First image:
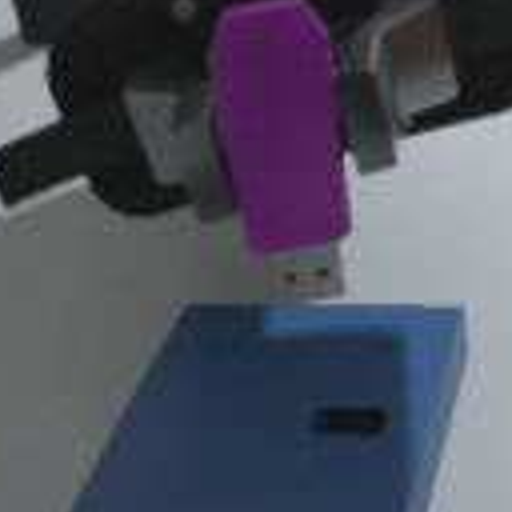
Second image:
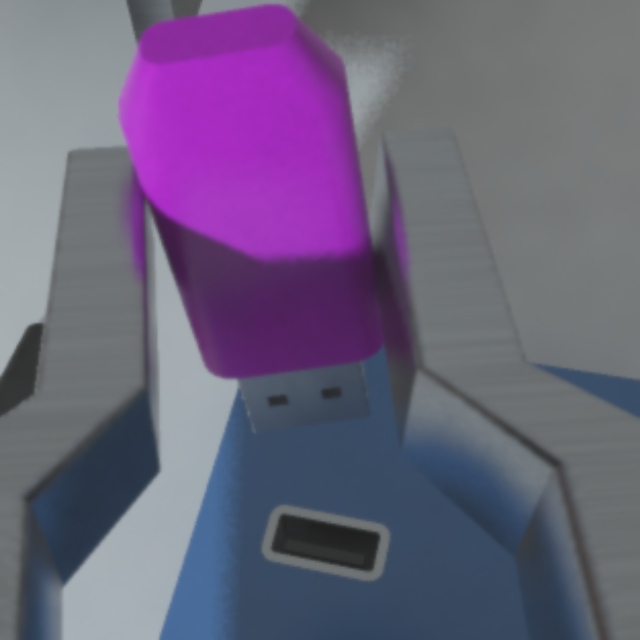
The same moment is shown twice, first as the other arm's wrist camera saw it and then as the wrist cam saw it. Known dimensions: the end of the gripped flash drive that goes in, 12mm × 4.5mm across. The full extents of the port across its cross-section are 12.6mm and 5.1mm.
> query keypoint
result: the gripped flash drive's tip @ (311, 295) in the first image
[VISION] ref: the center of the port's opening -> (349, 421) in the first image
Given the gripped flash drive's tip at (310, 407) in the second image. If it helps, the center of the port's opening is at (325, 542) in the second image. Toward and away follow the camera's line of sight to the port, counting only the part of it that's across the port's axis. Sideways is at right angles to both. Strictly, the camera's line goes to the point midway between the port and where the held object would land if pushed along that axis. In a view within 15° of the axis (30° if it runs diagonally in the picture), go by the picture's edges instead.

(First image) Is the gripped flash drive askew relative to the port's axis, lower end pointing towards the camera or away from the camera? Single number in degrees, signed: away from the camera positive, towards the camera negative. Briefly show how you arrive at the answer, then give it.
Lower end at (311, 295)
50 mm back along its center line: (264, 20)
If it were straight, that would be at (253, 21)
The difference has a component of 1.6 px towards the camera
At about 1.92 px/mm, that's 1.6 / 1.92 = 0.8 mm
Its tail end leans asin(0.8 / 50) = 1° that way, so its lower end points away from the camera
Answer: 1

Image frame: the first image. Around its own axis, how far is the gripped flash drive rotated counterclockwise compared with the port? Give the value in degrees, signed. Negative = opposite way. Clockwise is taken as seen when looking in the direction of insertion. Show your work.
Across its lower end, its midline runs from (277, 301) to (345, 289)
Matched to the port, that would run from (279, 294) to (344, 296)
So it's rolled about 19° counterclockwise
Answer: 19

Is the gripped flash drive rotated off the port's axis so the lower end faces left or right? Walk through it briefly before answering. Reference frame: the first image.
Lower end at (311, 295)
50 mm back along its center line: (264, 20)
If it were straight, that would be at (253, 21)
The difference has a component of 10.7 px right
At about 7.13 px/mm, that's 10.7 / 7.13 = 1.5 mm
Its tail end leans asin(1.5 / 50) = 2° that way, so its lower end points left
Answer: left

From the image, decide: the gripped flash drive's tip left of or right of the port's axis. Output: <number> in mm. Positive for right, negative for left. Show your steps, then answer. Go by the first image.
Lower end at (311, 295), port at (349, 421)
Gap along the axis ≈ 31.0 mm
Pushed straight in, it lands at (343, 423)
Its miss has a component of 6.2 px left
Scale that way ≈ 5.12 px/mm
Offset = 6.2 / 5.12 = 1.2 mm
Answer: -1.2
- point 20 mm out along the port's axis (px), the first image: (329, 341)
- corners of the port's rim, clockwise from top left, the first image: (322, 411), (383, 413), (376, 431), (315, 429)
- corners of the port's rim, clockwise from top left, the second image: (280, 512), (381, 533), (372, 573), (269, 551)
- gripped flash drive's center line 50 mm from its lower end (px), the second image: (222, 55)
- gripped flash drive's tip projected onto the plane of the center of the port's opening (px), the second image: (335, 539)

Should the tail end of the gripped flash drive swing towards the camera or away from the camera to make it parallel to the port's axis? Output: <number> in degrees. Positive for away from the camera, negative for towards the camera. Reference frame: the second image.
-1

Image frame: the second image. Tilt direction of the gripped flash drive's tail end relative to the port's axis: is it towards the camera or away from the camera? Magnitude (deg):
away, 1°

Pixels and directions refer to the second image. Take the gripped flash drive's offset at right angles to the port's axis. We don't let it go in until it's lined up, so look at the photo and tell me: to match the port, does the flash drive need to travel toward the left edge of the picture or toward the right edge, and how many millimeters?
Toward the left edge, 1.2 mm

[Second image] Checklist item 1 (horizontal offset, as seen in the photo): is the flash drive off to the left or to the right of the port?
Right
